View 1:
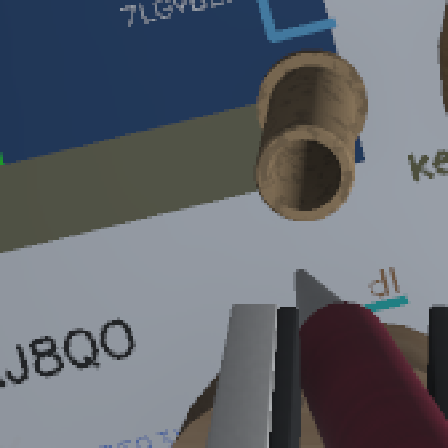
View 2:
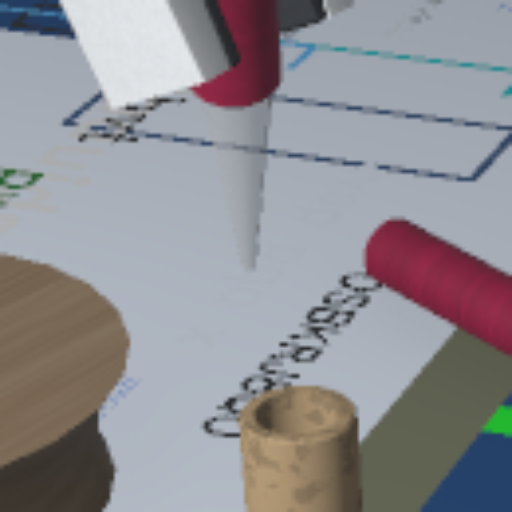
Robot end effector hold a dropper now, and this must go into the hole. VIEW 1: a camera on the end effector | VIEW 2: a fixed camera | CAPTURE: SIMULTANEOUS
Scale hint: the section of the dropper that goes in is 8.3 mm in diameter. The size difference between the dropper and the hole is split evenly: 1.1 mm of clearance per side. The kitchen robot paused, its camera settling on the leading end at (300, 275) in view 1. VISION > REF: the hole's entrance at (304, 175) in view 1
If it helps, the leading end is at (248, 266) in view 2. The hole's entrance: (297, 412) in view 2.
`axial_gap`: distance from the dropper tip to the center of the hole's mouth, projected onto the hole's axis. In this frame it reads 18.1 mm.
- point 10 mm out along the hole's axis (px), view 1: (301, 204)
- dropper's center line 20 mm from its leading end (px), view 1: (327, 327)
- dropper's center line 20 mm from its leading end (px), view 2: (239, 134)
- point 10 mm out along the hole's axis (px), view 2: (293, 338)
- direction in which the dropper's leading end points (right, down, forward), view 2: [0.00, 0.73, 0.68]
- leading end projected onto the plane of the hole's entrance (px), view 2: (258, 400)
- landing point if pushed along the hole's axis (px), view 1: (306, 214)
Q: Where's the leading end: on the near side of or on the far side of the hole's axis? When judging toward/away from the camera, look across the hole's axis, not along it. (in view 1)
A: far side
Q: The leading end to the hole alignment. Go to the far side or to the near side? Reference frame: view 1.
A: near side
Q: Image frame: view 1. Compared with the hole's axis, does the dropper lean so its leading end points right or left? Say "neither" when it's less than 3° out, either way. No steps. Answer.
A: left
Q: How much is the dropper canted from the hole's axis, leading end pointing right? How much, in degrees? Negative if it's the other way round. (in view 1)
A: -10
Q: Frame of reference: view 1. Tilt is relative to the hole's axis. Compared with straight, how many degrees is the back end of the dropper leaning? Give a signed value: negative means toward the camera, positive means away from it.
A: -11°
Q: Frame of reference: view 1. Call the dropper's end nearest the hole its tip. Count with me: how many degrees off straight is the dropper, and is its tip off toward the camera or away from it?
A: 11 degrees, away from the camera.
